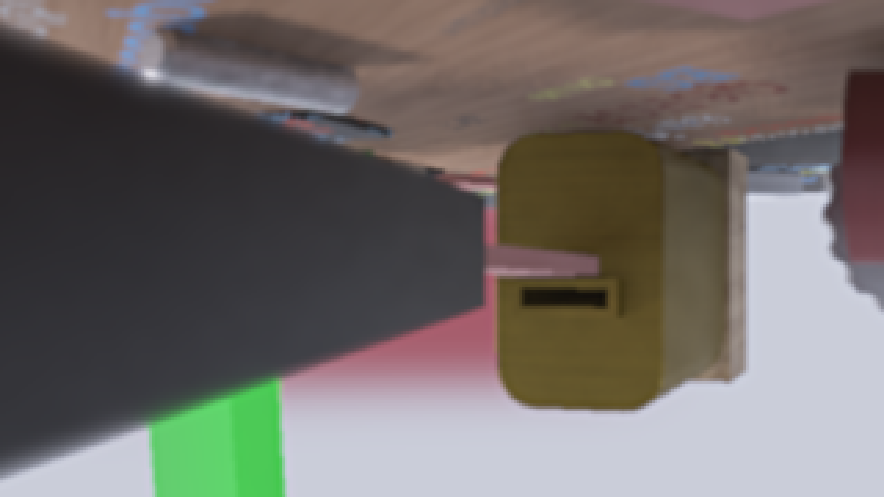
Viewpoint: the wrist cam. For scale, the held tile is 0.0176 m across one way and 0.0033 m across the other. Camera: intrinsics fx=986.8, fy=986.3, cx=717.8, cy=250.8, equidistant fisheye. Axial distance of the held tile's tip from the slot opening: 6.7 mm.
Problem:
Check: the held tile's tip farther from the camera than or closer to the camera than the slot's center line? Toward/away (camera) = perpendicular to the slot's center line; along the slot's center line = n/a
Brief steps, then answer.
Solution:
Leading end at [553, 266], slot at [563, 297]
Gap along the axis ≈ 6.7 mm
Pushed straight in, it lands at [565, 265]
Its miss has a component of 4.2 px closer to the camera
Scale that way ≈ 4.83 px/mm
Offset = 4.2 / 4.83 = 0.9 mm
=> closer
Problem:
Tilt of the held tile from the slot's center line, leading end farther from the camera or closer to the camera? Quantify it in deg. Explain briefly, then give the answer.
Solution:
If it were straight, the held tile would be seen about 20° from end-on
It's seen about 19° from end-on
Its tail end leans 20 - 19 = 1° closer to the camera, so its leading end points farther from the camera
=> farther, 1 deg
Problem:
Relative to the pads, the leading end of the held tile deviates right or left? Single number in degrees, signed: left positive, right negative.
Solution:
+1
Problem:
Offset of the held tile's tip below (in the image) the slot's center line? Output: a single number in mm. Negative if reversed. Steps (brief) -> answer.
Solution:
Leading end at [553, 266], slot at [563, 297]
Gap along the axis ≈ 6.7 mm
Pushed straight in, it lands at [565, 265]
Its miss has a component of 31.9 px up in the image
Scale that way ≈ 5.14 px/mm
Offset = 31.9 / 5.14 = 6.2 mm
=> -6.2
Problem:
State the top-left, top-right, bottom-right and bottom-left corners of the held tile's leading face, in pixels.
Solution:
[510, 257], [598, 257], [597, 275], [509, 274]
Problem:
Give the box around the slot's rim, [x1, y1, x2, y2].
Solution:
[520, 287, 608, 308]
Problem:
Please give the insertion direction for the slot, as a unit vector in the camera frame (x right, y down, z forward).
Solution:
[0.18, 0.00, 0.98]
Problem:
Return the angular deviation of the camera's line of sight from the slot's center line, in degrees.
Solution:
20 deg
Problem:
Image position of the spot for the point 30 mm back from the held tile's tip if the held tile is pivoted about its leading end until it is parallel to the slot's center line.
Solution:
[488, 268]
